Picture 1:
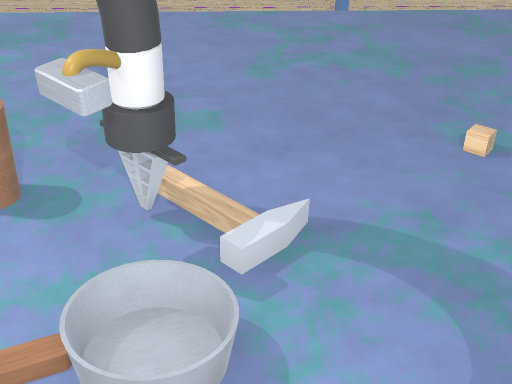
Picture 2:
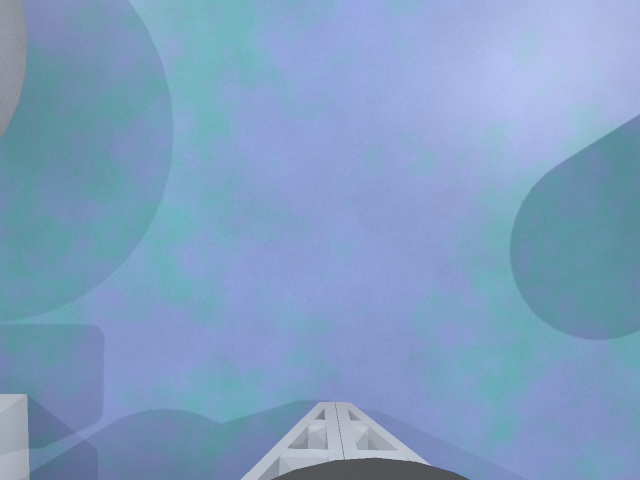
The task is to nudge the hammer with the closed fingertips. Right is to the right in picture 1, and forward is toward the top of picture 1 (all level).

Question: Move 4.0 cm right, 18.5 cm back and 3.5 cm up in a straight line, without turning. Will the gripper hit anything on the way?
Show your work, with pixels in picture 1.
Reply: Path of the gripper's tip: (146, 207) to (161, 307)
Height above the table: 1.0 cm to 4.5 cm
After 12.4 cm, a finger hits the pan at (157, 260).
Answer: Yes
